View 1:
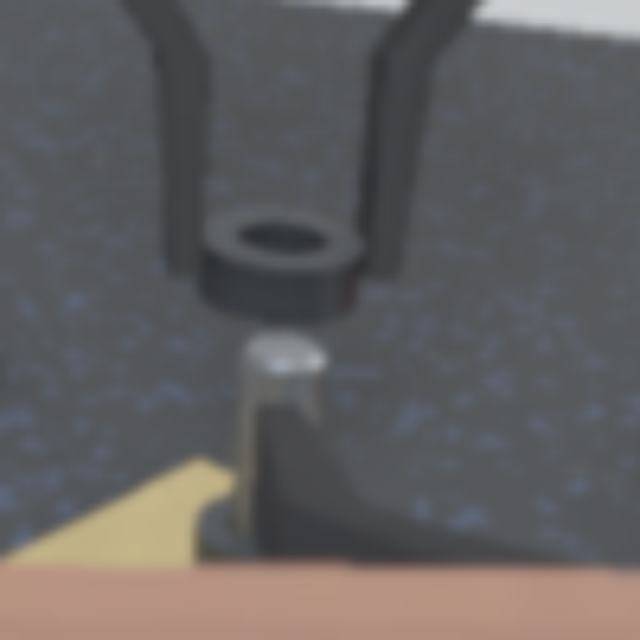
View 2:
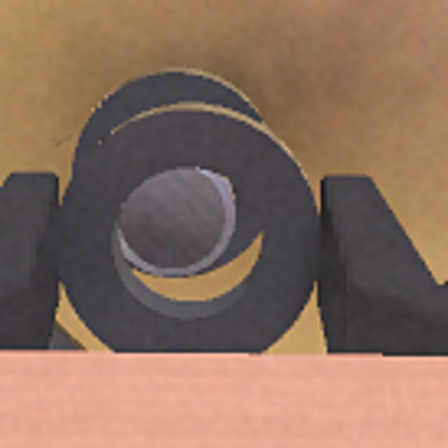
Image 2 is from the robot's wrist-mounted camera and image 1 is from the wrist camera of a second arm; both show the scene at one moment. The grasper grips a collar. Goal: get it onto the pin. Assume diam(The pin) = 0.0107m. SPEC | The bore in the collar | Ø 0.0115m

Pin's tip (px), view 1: (283, 348)
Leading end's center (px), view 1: (275, 295)
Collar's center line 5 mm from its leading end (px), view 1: (280, 257)
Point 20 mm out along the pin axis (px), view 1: (297, 197)
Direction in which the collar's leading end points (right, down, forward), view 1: [-0.05, 0.85, 0.52]
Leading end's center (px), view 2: (190, 230)
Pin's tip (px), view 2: (171, 216)
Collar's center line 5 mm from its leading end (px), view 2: (189, 239)
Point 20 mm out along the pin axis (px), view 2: (168, 257)
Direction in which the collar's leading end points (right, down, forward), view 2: [0.05, -0.19, 0.98]
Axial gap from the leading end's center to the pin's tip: 7.3 mm
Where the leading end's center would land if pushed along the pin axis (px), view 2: (191, 217)
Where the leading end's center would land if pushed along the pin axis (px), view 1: (271, 348)
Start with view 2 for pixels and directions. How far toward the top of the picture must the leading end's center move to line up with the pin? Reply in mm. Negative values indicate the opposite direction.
+0.1
